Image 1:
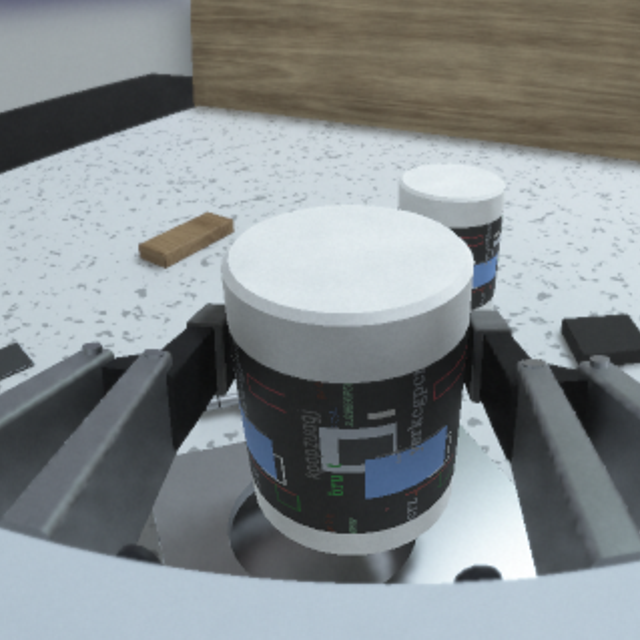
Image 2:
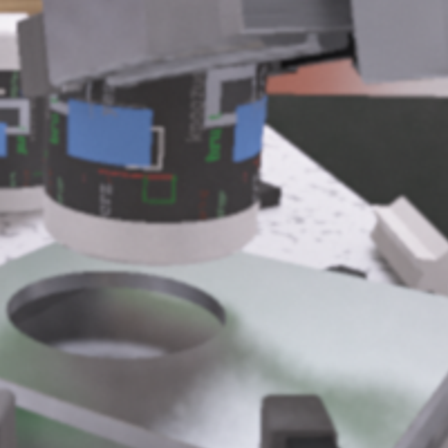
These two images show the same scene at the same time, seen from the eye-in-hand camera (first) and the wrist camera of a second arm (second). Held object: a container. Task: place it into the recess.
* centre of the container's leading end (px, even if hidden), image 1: (353, 481)
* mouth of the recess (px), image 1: (322, 523)
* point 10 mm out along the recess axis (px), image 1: (320, 506)
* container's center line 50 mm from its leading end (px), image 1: (349, 365)
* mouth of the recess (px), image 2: (116, 310)
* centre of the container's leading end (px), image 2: (150, 230)
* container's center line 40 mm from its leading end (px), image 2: (155, 101)
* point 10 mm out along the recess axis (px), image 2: (117, 279)
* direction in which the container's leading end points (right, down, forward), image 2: [-0.05, 0.97, 0.23]
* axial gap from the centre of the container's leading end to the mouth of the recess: 24.1 mm
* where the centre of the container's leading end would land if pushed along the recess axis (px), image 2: (146, 303)
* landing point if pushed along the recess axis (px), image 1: (354, 523)

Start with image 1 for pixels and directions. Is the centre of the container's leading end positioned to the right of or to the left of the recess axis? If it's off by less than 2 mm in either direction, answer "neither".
right

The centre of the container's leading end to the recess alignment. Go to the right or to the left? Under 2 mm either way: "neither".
left

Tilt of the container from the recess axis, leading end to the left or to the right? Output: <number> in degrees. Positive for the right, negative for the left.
1

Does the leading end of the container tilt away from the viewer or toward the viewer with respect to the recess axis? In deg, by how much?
0°

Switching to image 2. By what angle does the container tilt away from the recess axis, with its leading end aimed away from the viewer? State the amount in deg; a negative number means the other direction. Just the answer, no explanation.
0
